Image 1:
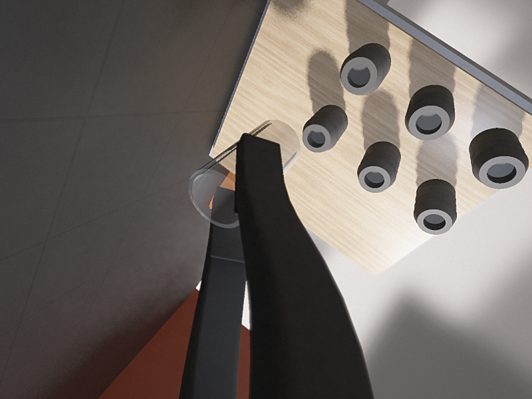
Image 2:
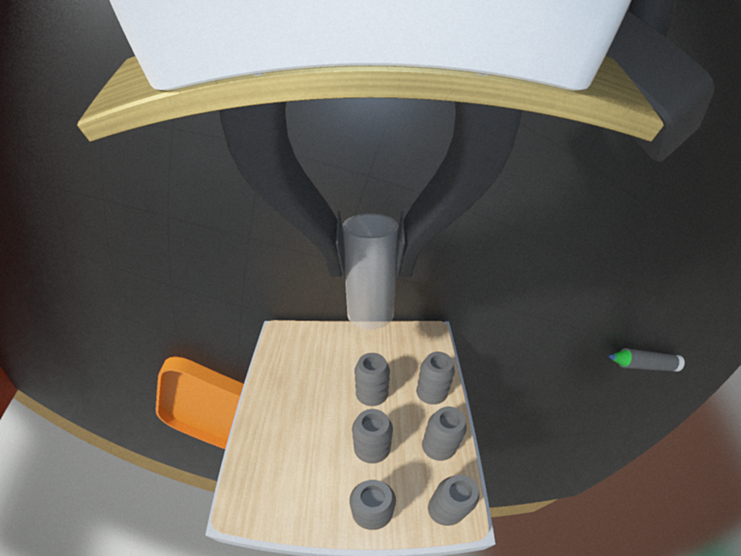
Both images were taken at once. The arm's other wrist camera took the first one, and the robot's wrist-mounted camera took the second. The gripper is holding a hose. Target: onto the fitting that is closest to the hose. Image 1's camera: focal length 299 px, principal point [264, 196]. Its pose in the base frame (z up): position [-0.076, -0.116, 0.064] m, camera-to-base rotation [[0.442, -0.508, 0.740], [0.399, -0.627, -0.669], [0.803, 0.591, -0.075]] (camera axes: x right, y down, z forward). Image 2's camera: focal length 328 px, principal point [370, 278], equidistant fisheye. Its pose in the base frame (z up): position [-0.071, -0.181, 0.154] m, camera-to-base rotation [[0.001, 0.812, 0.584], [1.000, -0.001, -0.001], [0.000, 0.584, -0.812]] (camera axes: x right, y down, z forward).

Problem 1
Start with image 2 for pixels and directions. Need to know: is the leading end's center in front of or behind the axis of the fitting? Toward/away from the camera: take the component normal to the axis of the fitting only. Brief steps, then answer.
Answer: Image 2: leading end at [370, 313], fitting at [372, 363]
Image 1: leading end at [276, 144], fitting at [316, 138]
Let g be the gap along the axis, d the offset away from image 2's camera, and s the offset to the right in image 2
s ≈ -0.7 mm
In image 2 it looks 21.8 mm out along the axis: 0.63 g + 0.77 d = 21.8
In image 1 it looks -10.6 mm across the axis (right is positive): -0.99 d - 0.1 s = -10.6
Solving: g = 21.4 mm, d = 10.8 mm
=> Behind
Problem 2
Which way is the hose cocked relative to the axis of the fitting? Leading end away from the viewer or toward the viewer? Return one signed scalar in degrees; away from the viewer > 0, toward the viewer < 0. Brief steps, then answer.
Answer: If it were straight, the hose would be seen about 48° from end-on
It's seen about 48° from end-on
Its tail end leans 48 - 48 = 0°
=> 0
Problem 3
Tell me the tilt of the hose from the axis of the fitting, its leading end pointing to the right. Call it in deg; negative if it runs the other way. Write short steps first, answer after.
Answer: Leading end at [370, 313]
30 mm back along its center line: [370, 256]
If it were straight, that would be at [370, 256]
The difference has a component of 0.1 px to the left
At about 2.58 px/mm, that's 0.1 / 2.58 = 0.0 mm
Its tail end leans asin(0.0 / 30) = 0° that way
=> 0
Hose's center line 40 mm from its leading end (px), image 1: [222, 194]
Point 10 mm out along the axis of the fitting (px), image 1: [308, 147]
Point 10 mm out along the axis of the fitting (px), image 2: [372, 348]
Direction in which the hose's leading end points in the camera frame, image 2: [0.00, 0.81, 0.59]
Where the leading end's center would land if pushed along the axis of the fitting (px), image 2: [370, 346]
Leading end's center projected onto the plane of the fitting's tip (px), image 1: [296, 126]
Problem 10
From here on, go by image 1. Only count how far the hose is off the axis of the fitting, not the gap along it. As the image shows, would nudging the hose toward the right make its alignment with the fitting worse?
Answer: No
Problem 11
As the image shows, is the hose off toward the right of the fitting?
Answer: No
